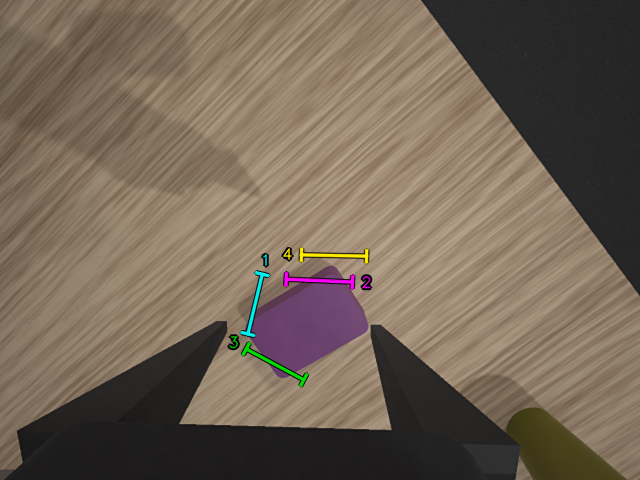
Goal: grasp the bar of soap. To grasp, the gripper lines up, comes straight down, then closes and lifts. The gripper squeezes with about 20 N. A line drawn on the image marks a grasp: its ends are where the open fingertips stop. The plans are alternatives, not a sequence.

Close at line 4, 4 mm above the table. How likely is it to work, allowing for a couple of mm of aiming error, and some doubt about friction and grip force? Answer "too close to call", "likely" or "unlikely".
unlikely

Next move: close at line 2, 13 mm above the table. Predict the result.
It slips out as the fingers close.
